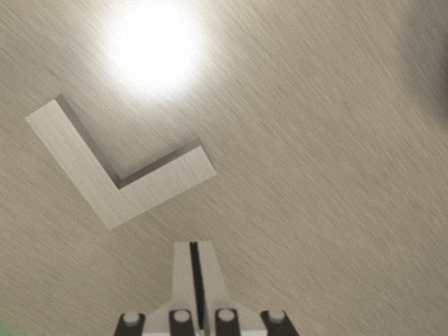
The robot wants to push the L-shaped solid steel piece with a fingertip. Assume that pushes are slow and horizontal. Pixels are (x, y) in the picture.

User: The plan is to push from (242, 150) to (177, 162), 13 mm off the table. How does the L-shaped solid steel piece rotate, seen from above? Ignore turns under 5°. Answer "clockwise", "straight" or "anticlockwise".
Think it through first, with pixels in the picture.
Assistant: In the picture, it goes mostly left.
The center of mass is at (119, 169).
The push's line passes through the center of mass.
Pushing left, through the center of mass, slides it with almost no turn.
Answer: straight
